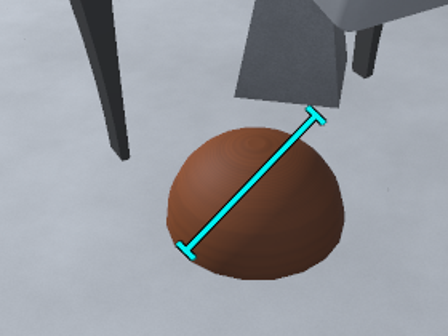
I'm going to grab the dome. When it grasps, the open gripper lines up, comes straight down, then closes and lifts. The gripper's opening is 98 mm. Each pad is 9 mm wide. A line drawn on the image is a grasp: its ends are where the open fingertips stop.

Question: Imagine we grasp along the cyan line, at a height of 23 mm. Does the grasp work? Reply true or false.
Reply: false
